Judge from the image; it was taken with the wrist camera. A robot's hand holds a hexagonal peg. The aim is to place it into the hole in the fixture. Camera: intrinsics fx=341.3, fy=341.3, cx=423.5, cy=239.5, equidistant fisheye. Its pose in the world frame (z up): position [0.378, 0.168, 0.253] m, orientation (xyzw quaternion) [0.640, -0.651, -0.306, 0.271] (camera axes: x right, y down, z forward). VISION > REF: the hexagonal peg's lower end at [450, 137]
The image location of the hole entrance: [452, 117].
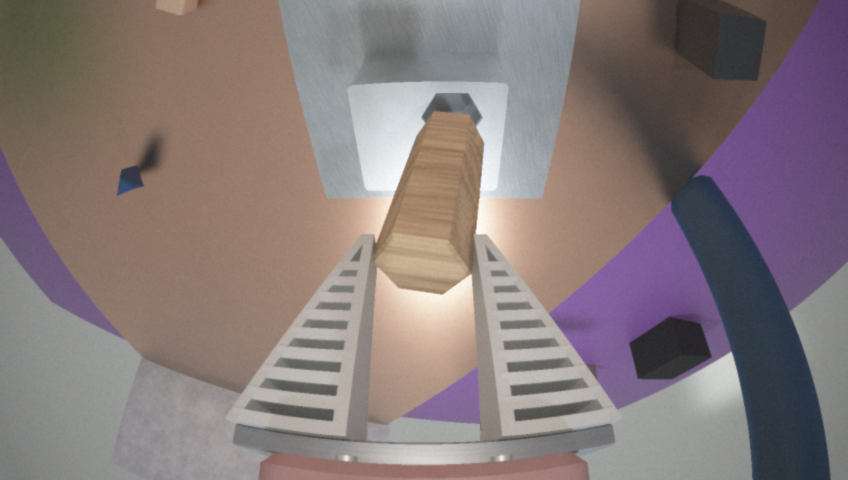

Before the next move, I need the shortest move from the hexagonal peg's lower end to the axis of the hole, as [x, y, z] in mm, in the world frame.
[-5.3, -1.8, 0.0]

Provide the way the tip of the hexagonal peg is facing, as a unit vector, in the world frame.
[0.00, -0.14, -0.99]

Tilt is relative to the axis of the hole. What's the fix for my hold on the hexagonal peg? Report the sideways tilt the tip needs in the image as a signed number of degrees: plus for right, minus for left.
-8°

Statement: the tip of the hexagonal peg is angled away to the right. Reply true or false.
true

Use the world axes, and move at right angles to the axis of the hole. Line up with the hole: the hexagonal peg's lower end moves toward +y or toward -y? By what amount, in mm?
1.8 mm -y

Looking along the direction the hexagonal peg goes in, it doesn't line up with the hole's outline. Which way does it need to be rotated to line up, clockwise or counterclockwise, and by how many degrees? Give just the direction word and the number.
counterclockwise 2

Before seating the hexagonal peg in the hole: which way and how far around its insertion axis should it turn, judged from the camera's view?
counterclockwise 2°

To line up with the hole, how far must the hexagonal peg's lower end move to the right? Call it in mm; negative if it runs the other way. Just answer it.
+1.5

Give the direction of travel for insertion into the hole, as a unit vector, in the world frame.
[0.00, 0.00, -1.00]

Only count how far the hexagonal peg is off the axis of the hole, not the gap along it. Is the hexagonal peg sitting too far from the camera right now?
No
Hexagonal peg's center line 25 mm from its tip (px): [444, 165]
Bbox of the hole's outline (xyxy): [424, 94, 479, 138]
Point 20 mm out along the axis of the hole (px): [453, 133]
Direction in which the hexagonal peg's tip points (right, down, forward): [0.18, -0.74, 0.65]
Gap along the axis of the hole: 33.6 mm
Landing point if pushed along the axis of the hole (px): [449, 109]
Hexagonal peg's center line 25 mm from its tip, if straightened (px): [451, 165]
